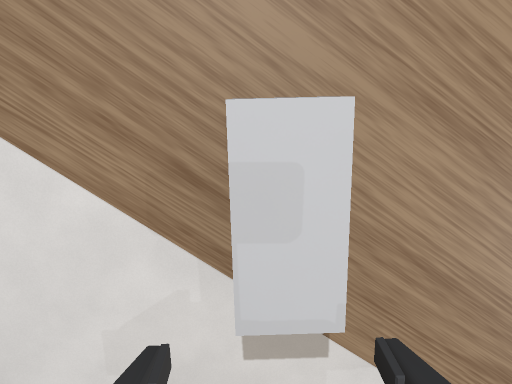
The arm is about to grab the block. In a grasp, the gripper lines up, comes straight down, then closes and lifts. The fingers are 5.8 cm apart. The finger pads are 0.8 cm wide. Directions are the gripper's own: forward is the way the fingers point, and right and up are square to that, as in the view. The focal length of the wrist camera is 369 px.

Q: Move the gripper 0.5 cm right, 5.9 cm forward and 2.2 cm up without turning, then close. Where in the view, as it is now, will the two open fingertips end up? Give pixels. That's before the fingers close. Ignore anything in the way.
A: (207, 216) and (344, 212)

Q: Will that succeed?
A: Yes

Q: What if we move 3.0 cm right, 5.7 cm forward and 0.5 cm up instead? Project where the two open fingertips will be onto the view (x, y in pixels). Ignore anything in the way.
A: (267, 253) and (401, 249)

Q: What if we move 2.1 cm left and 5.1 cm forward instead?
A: (144, 273) and (283, 269)

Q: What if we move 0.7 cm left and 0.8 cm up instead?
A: (141, 331) and (349, 325)

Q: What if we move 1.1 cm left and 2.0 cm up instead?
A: (123, 293) and (337, 287)

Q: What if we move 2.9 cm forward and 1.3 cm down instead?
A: (190, 332) and (345, 327)

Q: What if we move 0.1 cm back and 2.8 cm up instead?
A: (161, 266) and (381, 260)
